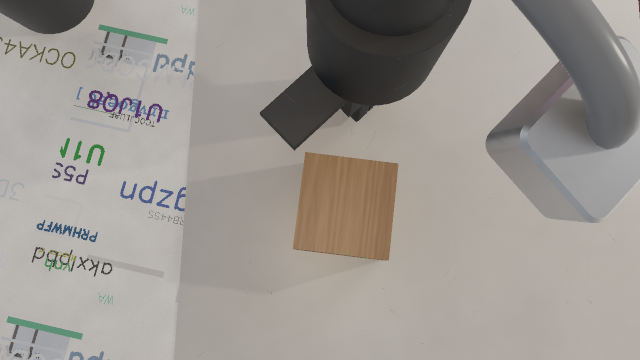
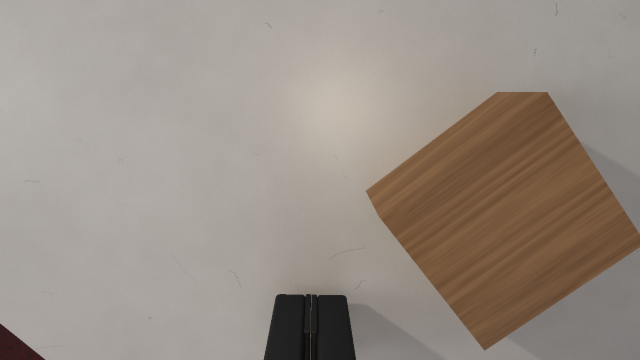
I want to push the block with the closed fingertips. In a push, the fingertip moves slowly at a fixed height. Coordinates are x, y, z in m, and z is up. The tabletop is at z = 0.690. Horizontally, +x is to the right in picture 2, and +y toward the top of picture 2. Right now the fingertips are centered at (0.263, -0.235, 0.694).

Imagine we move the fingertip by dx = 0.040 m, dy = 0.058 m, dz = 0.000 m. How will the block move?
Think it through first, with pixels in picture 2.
The push goes from (310, 323) to (431, 165).
In picture 2, it goes mostly up.
The center of mass is at (490, 214). Projected to the push's height, it's at (477, 205).
The push's line passes left of the center of mass.
Pushing up, left of the center of mass, turns it clockwise.
Answer: It slides, and turns clockwise by about 45° (seen from above).

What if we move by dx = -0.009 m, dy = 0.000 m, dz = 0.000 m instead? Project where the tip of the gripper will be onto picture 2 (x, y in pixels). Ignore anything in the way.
(284, 323)

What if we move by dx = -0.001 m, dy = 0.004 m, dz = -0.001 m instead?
(307, 312)
